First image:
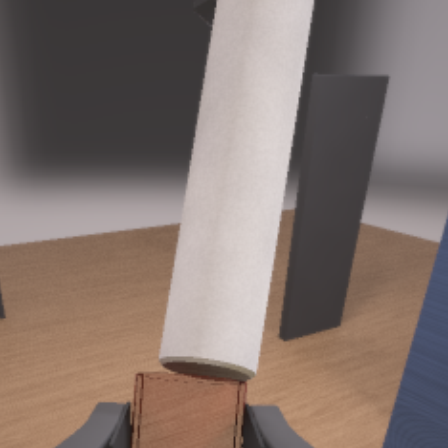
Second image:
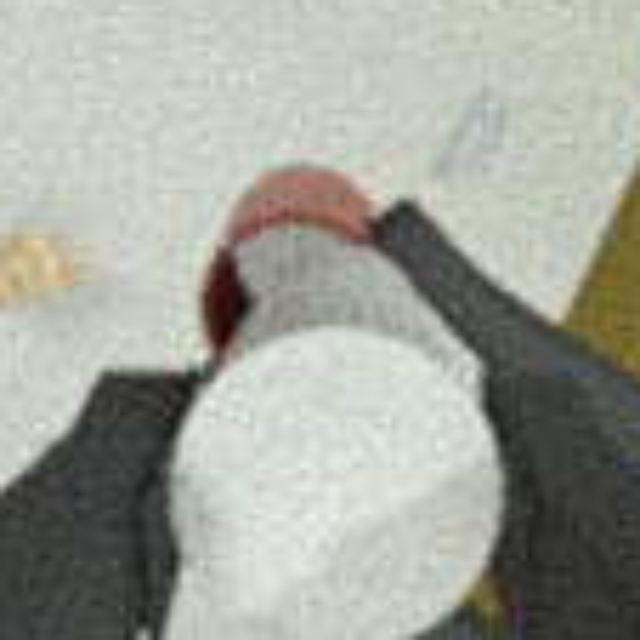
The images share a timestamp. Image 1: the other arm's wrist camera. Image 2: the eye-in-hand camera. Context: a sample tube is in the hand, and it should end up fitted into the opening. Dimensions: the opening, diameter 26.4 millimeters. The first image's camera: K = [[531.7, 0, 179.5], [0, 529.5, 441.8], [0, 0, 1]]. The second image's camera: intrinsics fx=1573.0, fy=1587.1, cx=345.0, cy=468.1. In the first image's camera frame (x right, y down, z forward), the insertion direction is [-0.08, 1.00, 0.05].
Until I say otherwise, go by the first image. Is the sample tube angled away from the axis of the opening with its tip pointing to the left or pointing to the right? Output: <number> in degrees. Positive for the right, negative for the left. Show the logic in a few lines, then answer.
Tip at [206, 372]
50 mm back along its center line: [236, 184]
If it were straight, that would be at [222, 173]
The difference has a component of 15.0 px to the right
At about 3.92 px/mm, that's 15.0 / 3.92 = 3.8 mm
Its back end leans asin(3.8 / 50) = 4° that way, so its tip points to the left
Answer: -4
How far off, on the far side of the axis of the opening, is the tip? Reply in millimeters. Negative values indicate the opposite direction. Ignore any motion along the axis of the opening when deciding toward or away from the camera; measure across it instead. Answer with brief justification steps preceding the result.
The first image: tip at [206, 372], opening at [191, 378]
The second image: tip at [339, 326], opening at [295, 309]
Let g be the gap along the axis, d the offset away from the first image's camera, and s the offset to the right in the first image
s ≈ 3.8 mm
In the first image it looks 1.9 mm out along the axis: 1.0 g - 0.07 d = 1.9
In the second image it looks 7.2 mm across the axis (right is positive): -0.74 d + 0.67 s = 7.2
Solving: g = 1.5 mm, d = -6.3 mm
Answer: -6.3
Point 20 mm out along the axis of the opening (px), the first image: [197, 303]
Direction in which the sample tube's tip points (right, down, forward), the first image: [-0.16, 0.99, -0.04]
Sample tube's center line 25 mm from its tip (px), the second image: [339, 345]
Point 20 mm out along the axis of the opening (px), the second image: [291, 339]
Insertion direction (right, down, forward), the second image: [0.00, -0.31, 0.95]
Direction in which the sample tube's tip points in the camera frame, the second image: [0.00, -0.19, 0.98]
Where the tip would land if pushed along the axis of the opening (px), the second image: [340, 324]
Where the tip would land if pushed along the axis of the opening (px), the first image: [205, 378]
